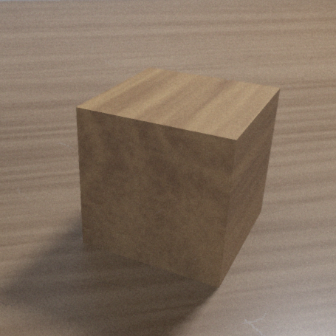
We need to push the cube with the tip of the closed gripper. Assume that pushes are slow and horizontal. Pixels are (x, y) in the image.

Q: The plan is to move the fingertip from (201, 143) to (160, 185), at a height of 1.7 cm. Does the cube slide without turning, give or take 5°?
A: No
